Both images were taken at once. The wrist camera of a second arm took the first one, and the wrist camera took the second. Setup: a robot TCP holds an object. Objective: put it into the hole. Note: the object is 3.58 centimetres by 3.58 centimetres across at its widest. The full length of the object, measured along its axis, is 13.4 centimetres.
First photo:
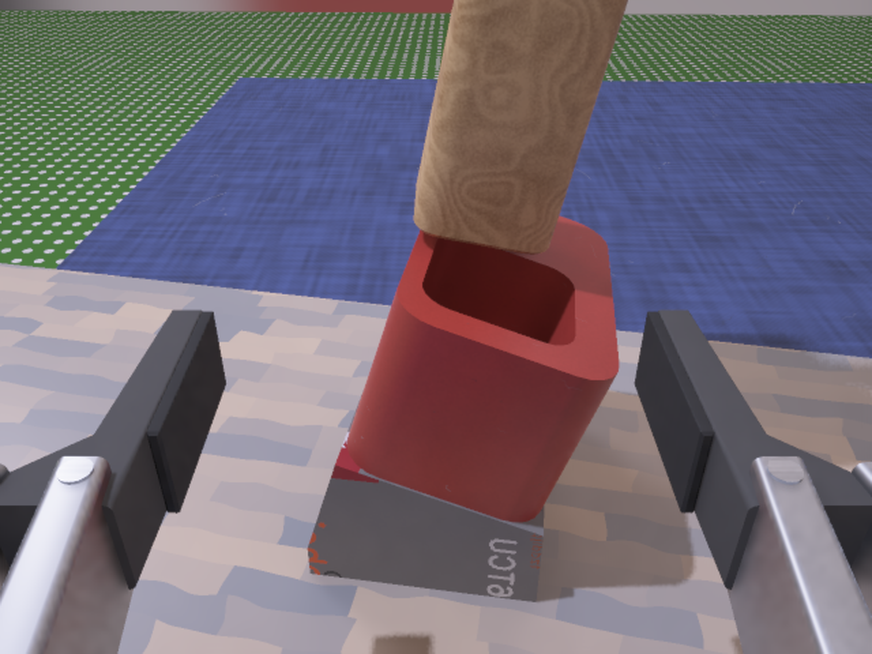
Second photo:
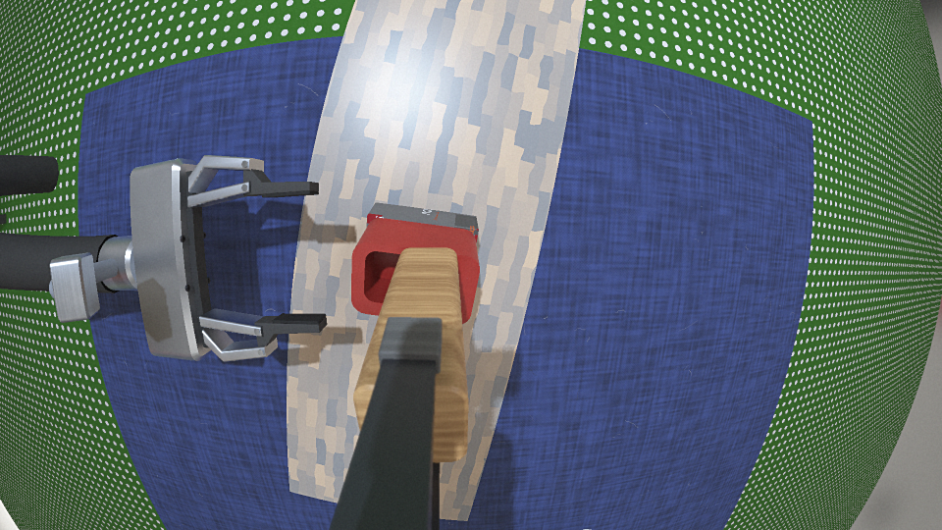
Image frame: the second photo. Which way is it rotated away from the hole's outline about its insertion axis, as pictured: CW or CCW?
CCW
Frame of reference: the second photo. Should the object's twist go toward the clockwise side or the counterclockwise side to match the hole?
clockwise
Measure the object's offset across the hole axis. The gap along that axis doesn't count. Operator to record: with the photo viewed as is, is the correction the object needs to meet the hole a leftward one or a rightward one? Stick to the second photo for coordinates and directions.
Leftward
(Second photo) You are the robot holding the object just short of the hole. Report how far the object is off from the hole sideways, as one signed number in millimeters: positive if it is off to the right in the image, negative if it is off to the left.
+22.1 mm
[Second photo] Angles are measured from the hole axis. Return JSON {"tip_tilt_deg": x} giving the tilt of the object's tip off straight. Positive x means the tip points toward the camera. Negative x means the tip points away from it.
{"tip_tilt_deg": -5.7}
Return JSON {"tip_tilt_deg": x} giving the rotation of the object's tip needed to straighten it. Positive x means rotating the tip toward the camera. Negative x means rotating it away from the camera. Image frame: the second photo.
{"tip_tilt_deg": 5.7}
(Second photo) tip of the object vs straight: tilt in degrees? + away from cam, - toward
+5.7°
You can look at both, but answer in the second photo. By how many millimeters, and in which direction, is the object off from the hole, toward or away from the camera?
12.4 mm toward the camera
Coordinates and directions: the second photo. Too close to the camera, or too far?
Too close.
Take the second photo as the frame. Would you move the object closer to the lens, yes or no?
No
